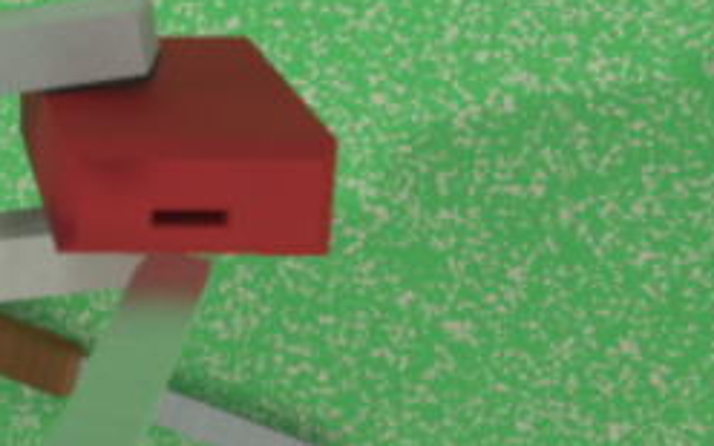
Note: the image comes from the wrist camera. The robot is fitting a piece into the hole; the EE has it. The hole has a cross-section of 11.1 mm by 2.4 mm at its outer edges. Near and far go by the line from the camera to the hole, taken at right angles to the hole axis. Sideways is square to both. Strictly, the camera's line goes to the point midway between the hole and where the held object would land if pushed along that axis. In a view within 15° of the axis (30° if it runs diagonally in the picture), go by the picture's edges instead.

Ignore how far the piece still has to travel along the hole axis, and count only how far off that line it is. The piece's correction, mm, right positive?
3.6 mm
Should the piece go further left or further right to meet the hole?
right
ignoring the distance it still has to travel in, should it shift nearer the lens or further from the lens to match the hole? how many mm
nearer the lens, 1.4 mm
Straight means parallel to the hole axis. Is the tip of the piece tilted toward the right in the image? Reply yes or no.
yes
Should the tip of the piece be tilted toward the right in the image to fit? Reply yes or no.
no
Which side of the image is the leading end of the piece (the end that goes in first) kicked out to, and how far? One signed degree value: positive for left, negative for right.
-19°
